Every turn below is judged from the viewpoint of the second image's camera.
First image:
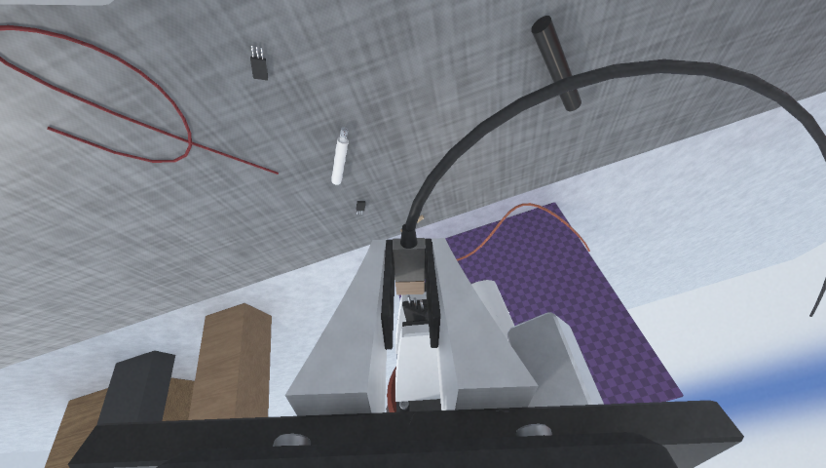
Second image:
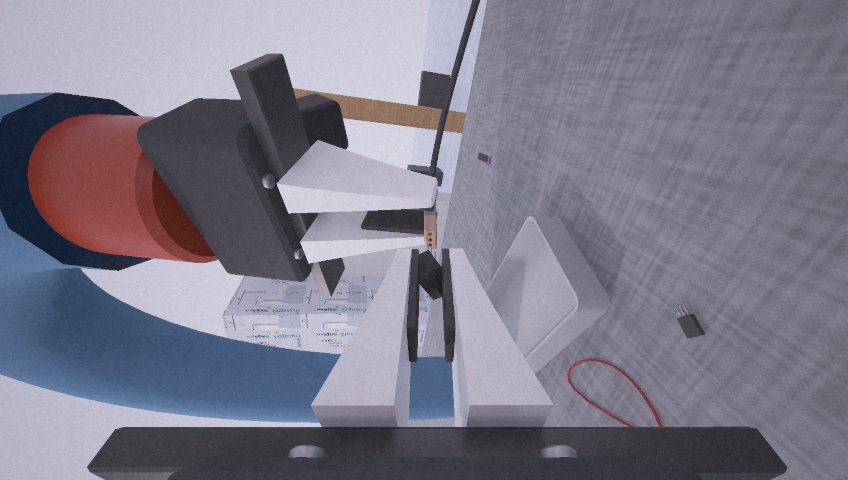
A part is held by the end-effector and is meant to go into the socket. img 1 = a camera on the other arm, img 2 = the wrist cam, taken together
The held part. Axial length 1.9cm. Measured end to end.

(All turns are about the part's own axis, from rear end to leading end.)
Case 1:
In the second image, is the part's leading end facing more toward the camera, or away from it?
Away
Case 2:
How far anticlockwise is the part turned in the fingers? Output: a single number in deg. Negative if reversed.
30
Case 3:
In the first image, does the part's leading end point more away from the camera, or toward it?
Toward
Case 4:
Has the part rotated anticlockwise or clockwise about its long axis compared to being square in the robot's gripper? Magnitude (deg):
30° anticlockwise
